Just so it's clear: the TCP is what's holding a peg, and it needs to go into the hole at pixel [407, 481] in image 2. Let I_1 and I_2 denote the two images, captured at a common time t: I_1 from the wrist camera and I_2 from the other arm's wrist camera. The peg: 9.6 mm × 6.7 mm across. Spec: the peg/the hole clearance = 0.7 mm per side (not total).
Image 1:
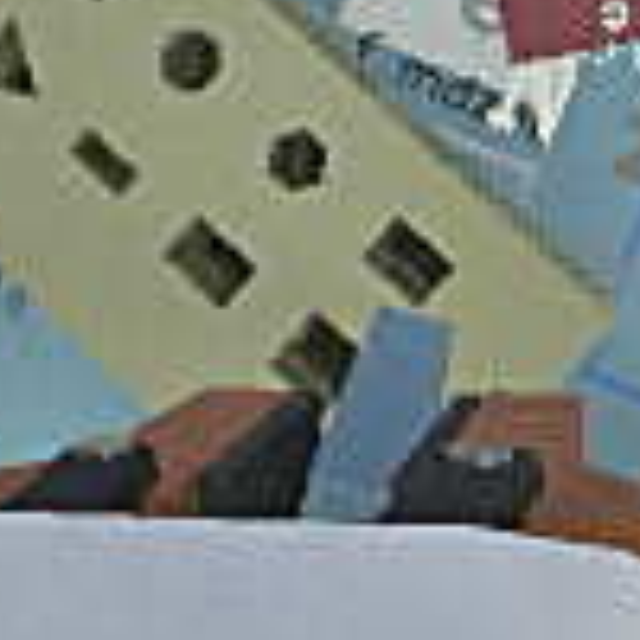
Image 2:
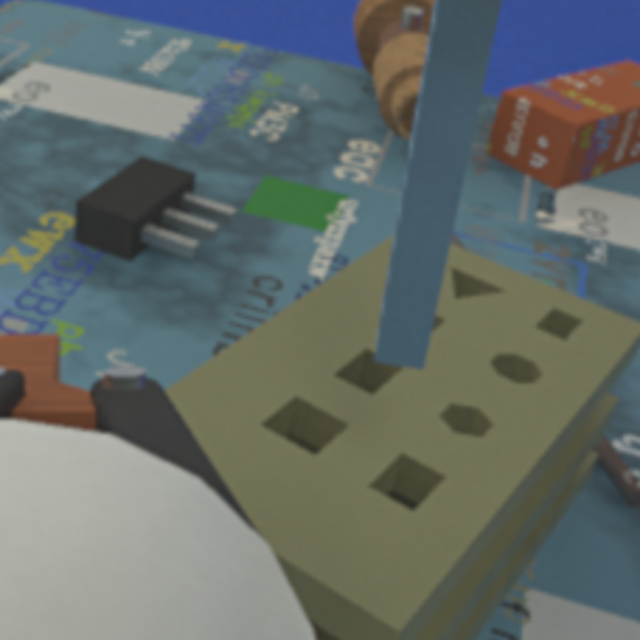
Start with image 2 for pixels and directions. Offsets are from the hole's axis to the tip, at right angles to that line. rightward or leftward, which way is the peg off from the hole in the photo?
leftward
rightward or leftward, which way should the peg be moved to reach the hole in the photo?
rightward
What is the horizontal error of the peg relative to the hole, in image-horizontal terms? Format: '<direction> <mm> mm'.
left 5.8 mm
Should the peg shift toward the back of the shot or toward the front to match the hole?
Toward the back
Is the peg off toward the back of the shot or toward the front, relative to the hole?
Toward the front
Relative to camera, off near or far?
Near
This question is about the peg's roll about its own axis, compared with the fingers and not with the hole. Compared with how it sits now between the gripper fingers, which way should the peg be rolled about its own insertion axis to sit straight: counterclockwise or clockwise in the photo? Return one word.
counterclockwise
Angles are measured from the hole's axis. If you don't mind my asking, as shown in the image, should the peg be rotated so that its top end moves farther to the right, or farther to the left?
Its top end should move 2° farther to the right.
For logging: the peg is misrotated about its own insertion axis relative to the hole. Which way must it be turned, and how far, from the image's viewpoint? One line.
clockwise 26 degrees
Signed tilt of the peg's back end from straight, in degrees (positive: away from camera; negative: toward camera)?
-6°
